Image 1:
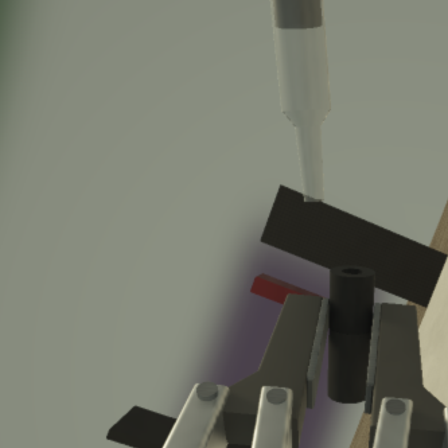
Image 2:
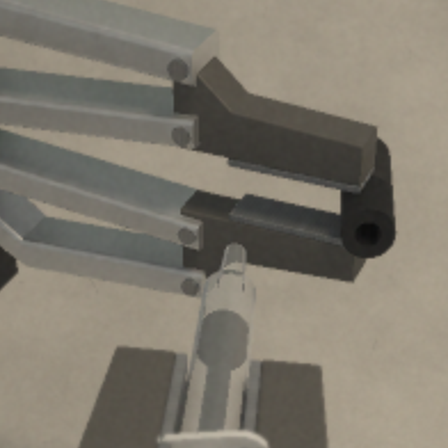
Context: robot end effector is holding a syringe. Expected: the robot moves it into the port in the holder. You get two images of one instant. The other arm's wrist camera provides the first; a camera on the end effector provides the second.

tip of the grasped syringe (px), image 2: (235, 253)
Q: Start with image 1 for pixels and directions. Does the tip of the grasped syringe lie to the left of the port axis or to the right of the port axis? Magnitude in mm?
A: 9.4 mm left
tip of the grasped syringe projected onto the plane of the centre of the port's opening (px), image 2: (242, 200)
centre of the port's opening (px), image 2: (368, 234)
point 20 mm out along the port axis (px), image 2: (370, 283)
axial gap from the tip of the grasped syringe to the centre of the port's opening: 22.0 mm
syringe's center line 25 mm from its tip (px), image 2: (227, 312)
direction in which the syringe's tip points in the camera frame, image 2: [0.03, -0.61, 0.79]
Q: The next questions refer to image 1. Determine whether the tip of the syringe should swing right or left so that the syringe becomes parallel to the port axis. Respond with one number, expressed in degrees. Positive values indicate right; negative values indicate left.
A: -6
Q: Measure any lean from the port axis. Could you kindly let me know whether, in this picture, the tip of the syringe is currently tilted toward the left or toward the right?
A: The tip is tilted toward the right.
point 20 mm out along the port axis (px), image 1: (355, 194)
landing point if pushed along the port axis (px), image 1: (313, 300)
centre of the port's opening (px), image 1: (352, 271)
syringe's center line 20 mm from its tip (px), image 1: (305, 97)
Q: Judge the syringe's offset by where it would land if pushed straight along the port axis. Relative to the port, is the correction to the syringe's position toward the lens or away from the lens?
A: Away from the lens
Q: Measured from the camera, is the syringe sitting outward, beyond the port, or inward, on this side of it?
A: Inward
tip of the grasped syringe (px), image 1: (314, 200)
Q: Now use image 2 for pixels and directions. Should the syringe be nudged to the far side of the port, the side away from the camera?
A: Yes
